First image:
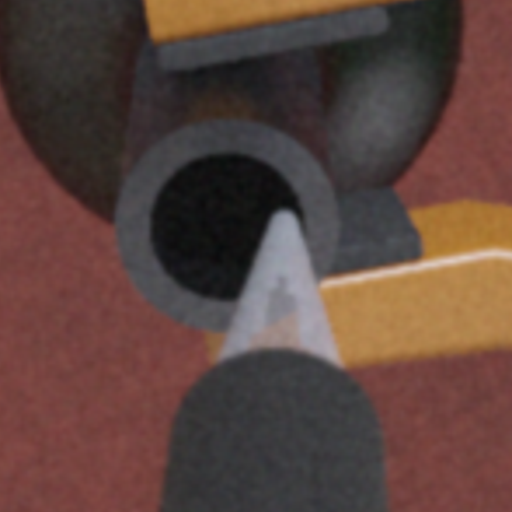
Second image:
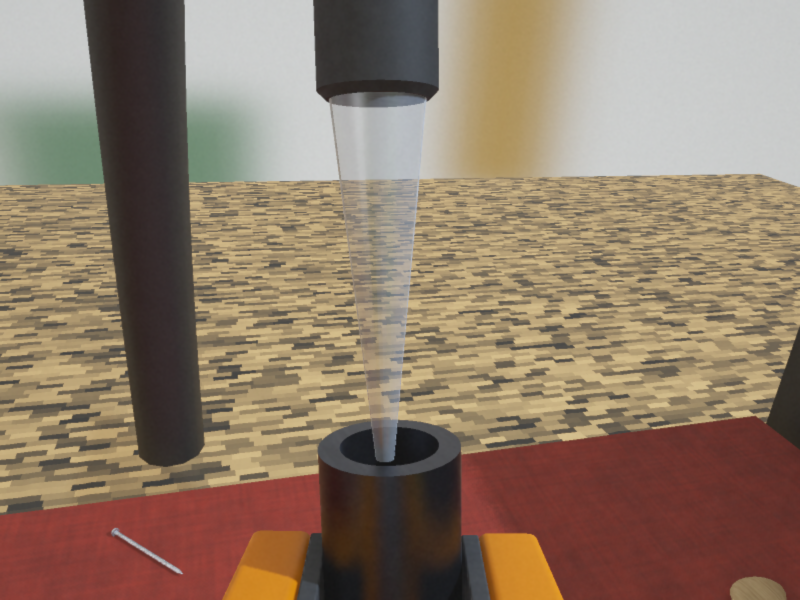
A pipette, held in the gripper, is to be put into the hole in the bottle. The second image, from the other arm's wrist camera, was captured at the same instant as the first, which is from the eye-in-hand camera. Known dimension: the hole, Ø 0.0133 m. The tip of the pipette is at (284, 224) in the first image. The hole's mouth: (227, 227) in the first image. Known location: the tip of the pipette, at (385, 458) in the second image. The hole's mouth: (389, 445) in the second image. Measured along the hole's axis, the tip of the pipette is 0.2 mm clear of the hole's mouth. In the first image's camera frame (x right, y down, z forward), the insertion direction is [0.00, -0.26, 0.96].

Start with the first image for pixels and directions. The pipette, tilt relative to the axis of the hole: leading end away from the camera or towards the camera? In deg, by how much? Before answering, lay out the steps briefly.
If it were straight, the pipette would be seen about 19° from end-on
It's seen about 19° from end-on
Its back end leans 19 - 19 = 0°
Answer: 0°
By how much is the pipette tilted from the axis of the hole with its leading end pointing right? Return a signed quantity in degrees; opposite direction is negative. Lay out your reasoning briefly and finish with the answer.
Leading end at (284, 224)
50 mm back along its center line: (275, 481)
If it were straight, that would be at (302, 481)
The difference has a component of 27.1 px left
At about 15.57 px/mm, that's 27.1 / 15.57 = 1.7 mm
Its back end leans asin(1.7 / 50) = 2° that way, so its leading end points right
Answer: 2
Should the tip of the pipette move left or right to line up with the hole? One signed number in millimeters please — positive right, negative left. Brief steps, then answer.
Leading end at (284, 224), hole at (227, 227)
Gap along the axis ≈ 0.2 mm
Pushed straight in, it lands at (283, 223)
Its miss has a component of 56.9 px right
Scale that way ≈ 11.73 px/mm
Offset = 56.9 / 11.73 = 4.9 mm
Answer: -4.9
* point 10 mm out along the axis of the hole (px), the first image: (227, 268)
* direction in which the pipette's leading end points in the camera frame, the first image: [0.03, -0.26, 0.96]
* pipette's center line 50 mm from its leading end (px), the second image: (376, 45)
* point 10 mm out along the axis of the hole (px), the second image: (387, 373)
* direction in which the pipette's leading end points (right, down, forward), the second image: [0.02, 0.99, 0.15]
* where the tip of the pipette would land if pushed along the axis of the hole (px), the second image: (385, 460)
